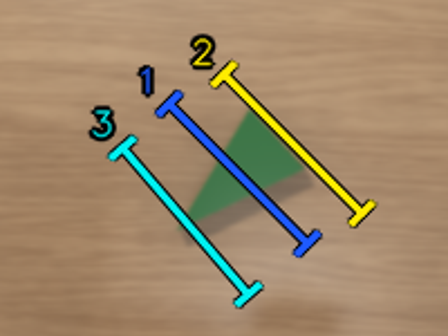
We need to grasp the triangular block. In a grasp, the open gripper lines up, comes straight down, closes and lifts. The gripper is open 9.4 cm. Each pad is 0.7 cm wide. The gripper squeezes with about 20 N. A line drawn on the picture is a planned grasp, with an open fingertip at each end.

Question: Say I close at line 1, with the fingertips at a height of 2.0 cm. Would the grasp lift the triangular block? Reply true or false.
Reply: false
